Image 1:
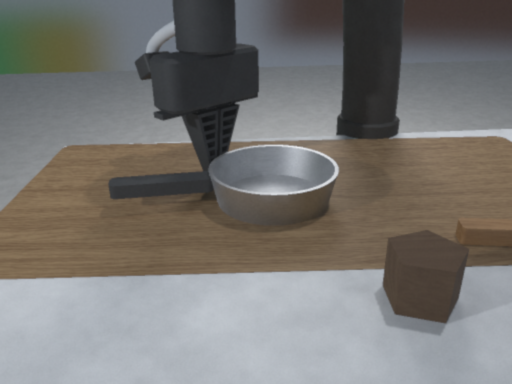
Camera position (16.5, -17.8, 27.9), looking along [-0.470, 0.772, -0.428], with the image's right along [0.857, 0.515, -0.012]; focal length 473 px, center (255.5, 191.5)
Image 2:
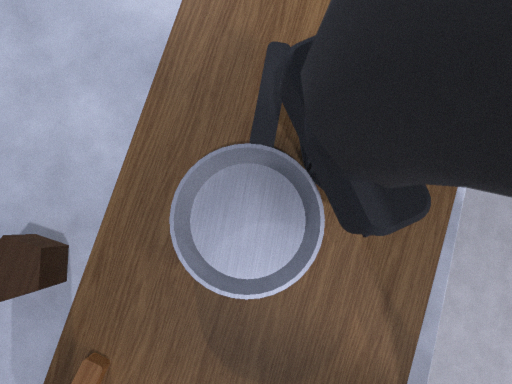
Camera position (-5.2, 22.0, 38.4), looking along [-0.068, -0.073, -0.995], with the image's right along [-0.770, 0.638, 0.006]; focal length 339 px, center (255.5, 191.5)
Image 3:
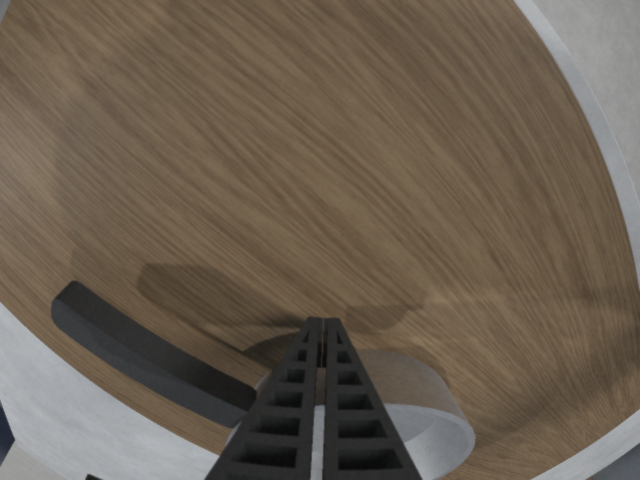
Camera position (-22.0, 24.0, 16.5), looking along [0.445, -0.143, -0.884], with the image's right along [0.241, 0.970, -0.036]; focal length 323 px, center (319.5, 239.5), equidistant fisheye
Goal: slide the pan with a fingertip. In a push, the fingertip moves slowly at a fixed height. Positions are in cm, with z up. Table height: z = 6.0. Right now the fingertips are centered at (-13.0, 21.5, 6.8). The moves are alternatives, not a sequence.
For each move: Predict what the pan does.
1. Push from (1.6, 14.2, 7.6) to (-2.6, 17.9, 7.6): It slides along with almost no turn.
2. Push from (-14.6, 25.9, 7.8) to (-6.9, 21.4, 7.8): It slides along with almost no turn.
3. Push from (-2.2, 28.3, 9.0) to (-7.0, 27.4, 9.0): It slides, and turns counterclockwise by about 20° (seen from above).
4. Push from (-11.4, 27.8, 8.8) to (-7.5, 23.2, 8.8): It slides along with almost no turn.
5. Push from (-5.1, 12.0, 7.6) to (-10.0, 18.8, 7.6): It slides, and turns clockwise by about 35° (seen from above).
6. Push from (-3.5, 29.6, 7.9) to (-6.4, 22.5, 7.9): It slides, and turns counterclockwise by about 5° (seen from above).
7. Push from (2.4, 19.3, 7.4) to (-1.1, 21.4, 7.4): It slides, and turns counterclockwise by about 10° (seen from above).
